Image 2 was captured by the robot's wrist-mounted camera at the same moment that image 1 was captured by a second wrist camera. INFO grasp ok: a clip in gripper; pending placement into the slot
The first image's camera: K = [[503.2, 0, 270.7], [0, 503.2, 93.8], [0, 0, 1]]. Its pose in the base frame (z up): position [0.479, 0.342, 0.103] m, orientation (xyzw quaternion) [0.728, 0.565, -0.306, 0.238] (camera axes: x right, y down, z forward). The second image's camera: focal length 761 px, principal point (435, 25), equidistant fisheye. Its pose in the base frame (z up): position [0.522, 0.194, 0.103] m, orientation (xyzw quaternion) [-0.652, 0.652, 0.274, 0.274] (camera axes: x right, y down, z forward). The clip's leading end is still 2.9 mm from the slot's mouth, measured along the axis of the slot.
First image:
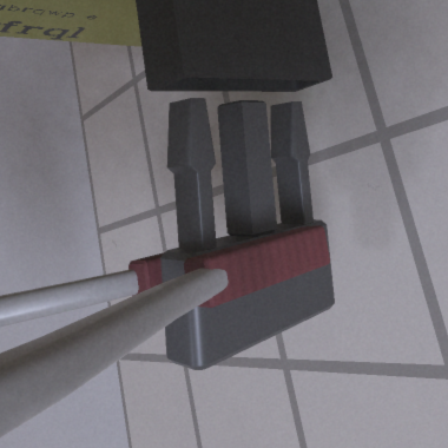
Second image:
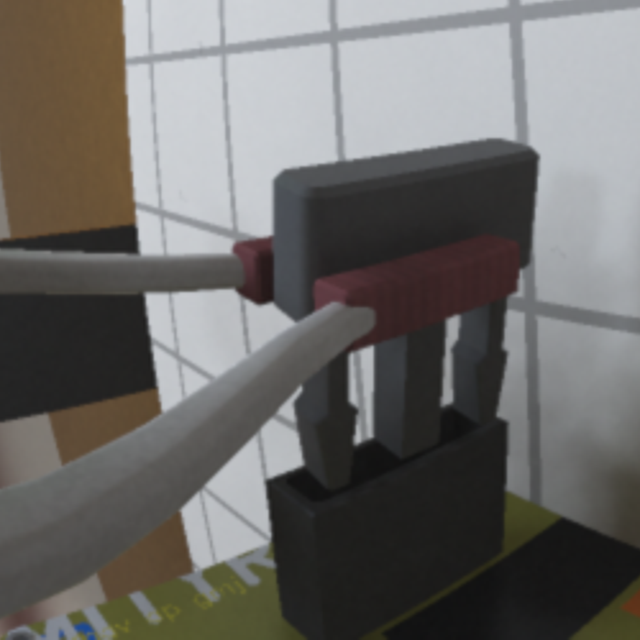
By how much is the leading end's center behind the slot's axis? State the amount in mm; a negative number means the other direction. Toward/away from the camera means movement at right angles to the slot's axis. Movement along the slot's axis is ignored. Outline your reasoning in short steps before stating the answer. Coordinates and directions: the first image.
The first image: leading end at (241, 102), slot at (249, 84)
The second image: leading end at (405, 442), slot at (394, 450)
Let g be the gap along the axis, d the offset away from the first image's camera, and s the offset to the right in the first image
s ≈ -2.1 mm
In the first image it looks 3.2 mm out along the axis: 0.98 g + 0.2 d = 3.2
In the second image it looks 1.6 mm across the axis (right is positive): 0.99 d + 0.12 s = 1.6
Solving: g = 2.9 mm, d = 1.9 mm
Answer: 1.9

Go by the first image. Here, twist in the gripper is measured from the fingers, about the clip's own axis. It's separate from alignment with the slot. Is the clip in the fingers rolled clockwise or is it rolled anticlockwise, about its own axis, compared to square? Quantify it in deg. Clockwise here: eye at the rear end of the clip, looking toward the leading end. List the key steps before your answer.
Across its leading end, its midline runs from (179, 100) to (290, 103)
Square in the fingers, that would run from (175, 101) to (294, 103)
So it's rolled about 4° clockwise
Answer: Clockwise, 4°

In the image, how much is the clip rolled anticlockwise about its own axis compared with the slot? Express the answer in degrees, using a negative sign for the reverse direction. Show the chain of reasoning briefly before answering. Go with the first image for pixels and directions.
Across its leading end, its midline runs from (179, 100) to (290, 103)
Matched to the slot, that would run from (175, 101) to (294, 103)
So it's rolled about 4° clockwise
Answer: -4

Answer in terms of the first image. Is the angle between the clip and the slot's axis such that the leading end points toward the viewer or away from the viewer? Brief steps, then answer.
Leading end at (241, 102)
30 mm back along its center line: (254, 256)
If it were straight, that would be at (267, 256)
The difference has a component of 1.2 px away from the viewer
At about 0.7 px/mm, that's 1.2 / 0.7 = 1.7 mm
Its rear end leans asin(1.7 / 30) = 3° that way, so its leading end points toward the viewer
Answer: Toward

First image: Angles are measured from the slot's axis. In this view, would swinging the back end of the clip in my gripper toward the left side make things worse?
Yes

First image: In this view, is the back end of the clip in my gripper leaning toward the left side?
Yes
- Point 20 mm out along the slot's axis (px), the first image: (266, 186)
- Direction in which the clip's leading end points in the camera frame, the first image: [-0.09, -0.99, 0.13]
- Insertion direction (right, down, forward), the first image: [-0.17, -0.97, 0.18]
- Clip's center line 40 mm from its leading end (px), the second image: (417, 187)
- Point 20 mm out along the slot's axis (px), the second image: (392, 333)
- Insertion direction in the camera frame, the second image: [0.00, 1.00, 0.00]
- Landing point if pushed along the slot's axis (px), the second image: (405, 458)
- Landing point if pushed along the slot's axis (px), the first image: (239, 88)
